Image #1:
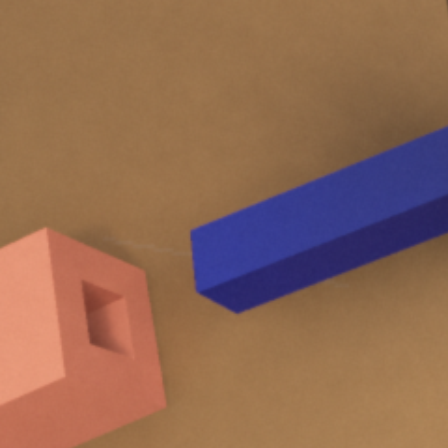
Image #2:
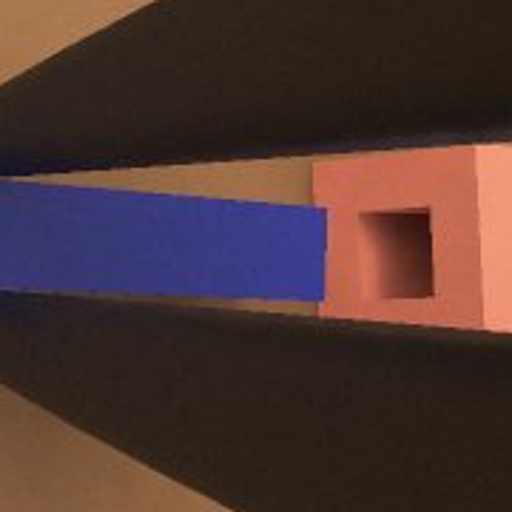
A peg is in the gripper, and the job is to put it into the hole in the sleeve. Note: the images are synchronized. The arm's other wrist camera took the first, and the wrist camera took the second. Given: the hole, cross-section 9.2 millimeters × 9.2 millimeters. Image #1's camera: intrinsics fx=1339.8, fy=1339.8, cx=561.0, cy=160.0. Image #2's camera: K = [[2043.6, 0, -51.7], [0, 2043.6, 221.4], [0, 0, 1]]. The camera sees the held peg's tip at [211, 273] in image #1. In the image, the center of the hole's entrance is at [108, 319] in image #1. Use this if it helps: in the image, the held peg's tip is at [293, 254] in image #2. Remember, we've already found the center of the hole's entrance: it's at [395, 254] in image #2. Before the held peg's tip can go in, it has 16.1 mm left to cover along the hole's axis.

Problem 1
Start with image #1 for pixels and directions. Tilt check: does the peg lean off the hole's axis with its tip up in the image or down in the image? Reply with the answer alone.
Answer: up
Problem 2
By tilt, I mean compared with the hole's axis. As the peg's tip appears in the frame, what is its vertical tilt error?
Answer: Tip tilted up
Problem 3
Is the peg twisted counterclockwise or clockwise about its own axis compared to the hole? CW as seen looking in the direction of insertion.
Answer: clockwise
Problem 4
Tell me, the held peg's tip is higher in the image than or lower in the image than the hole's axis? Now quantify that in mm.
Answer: 0.0 mm
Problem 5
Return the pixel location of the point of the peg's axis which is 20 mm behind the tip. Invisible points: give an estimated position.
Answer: [346, 220]
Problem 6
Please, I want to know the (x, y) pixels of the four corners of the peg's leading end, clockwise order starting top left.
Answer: [190, 235], [225, 256], [231, 311], [195, 291]
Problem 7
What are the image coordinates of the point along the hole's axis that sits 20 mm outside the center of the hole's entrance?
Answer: [236, 262]
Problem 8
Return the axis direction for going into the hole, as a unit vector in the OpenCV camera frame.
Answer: [-0.90, 0.39, 0.19]
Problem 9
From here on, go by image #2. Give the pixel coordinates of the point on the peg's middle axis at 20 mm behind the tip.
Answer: [149, 245]
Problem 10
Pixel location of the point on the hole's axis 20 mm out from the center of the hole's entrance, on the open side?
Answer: [266, 254]
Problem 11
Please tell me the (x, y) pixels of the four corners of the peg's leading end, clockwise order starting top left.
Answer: [262, 213], [326, 212], [324, 296], [260, 294]
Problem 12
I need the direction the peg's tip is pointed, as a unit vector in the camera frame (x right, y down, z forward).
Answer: [0.76, 0.05, 0.64]
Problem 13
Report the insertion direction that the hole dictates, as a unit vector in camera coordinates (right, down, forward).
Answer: [0.76, 0.01, 0.65]
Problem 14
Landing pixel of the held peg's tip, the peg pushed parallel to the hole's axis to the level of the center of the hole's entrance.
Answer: [395, 254]
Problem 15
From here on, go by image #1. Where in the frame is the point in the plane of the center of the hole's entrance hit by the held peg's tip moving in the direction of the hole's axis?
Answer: [108, 319]
